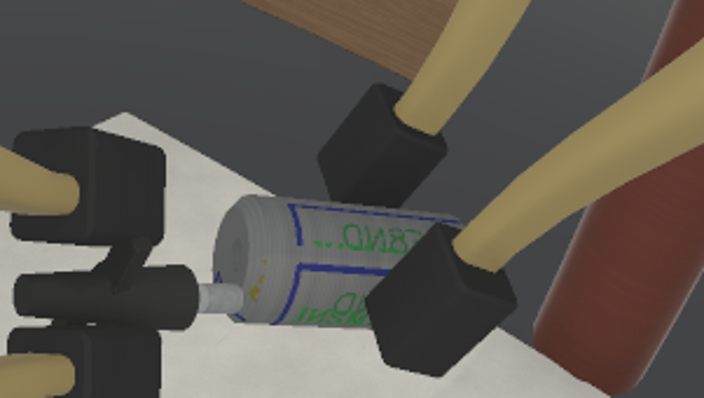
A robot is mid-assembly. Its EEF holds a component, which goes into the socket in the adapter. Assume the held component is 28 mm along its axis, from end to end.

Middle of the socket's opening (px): (236, 255)
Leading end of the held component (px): (234, 298)
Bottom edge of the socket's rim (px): (235, 271)
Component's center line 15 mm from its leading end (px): (129, 297)
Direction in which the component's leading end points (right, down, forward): [0.84, 0.02, 0.54]
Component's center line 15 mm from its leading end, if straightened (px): (112, 291)
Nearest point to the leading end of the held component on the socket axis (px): (226, 254)
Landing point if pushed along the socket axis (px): (244, 299)
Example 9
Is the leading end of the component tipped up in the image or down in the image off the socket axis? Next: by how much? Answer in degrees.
1° up
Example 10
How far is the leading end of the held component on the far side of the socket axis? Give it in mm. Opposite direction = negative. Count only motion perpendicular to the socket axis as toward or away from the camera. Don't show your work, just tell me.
-3.8
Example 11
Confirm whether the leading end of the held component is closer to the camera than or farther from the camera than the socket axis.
Closer
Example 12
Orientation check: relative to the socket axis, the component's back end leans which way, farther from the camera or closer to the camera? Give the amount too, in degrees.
19° closer
